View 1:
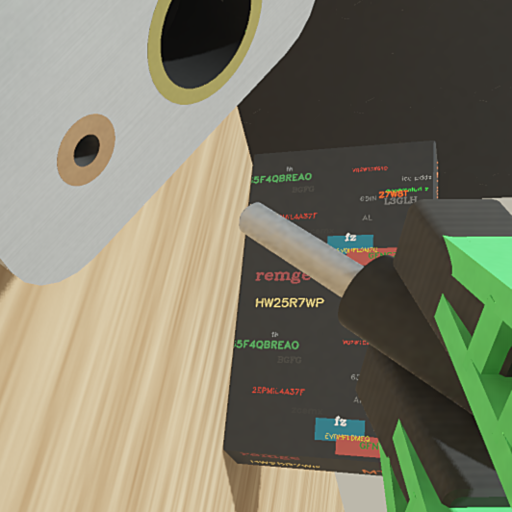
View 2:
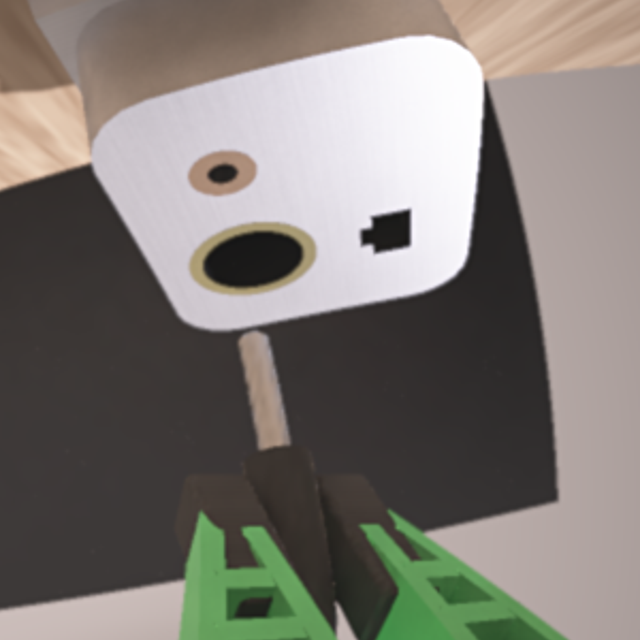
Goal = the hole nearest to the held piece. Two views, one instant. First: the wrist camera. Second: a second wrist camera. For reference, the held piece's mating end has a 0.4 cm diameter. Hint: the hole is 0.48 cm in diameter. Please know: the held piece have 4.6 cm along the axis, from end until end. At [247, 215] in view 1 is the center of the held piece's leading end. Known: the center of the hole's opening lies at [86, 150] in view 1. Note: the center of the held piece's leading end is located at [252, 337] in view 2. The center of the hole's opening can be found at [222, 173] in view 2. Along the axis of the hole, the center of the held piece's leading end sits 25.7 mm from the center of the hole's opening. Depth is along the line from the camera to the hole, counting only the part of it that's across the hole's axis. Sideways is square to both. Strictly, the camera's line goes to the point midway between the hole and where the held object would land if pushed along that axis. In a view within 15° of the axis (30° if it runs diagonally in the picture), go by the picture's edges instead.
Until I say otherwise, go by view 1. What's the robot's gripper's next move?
Tilt the held piece's back end 3.6° toward the top of the picture and 3.9° to the far side, pivoting on its tip. Shift the held piece 2.5 mm toward the bottom of the picture and 2.3 mm to the near side. Then guide it straight in.
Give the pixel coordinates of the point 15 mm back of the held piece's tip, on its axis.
[345, 277]
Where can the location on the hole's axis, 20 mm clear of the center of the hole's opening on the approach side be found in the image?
[192, 209]
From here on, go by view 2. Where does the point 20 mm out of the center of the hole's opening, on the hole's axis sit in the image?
[249, 287]
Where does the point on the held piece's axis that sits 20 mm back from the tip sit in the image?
[279, 475]
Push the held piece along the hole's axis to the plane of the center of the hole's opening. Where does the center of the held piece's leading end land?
[220, 188]
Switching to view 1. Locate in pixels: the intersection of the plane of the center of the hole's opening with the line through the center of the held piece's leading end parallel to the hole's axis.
[105, 139]
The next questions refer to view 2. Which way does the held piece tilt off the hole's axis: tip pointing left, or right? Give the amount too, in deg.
1.9° left
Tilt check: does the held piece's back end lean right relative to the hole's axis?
Yes
